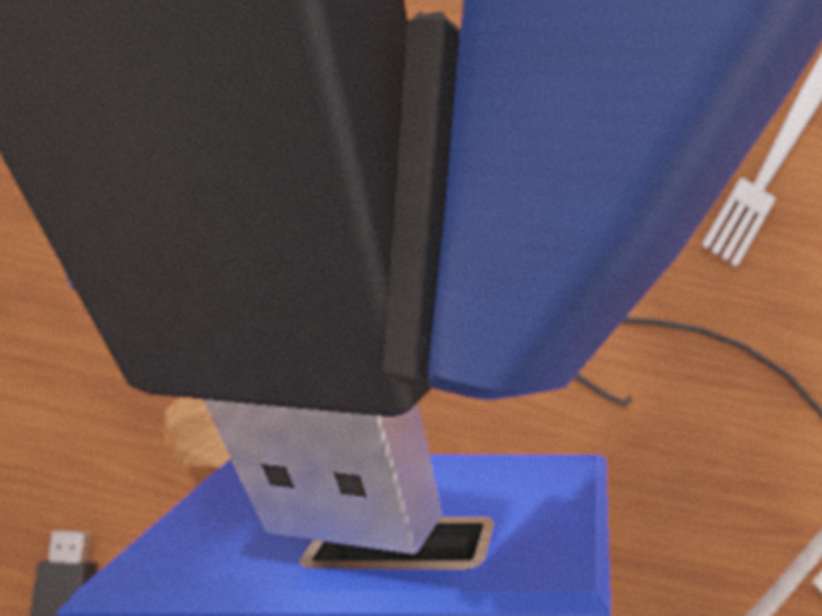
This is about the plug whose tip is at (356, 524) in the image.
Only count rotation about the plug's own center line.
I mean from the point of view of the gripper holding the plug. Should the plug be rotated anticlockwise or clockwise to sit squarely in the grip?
Clockwise

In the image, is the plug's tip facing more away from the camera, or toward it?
Away

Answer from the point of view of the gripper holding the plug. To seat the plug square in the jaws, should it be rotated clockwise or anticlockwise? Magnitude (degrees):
Clockwise, 13 degrees
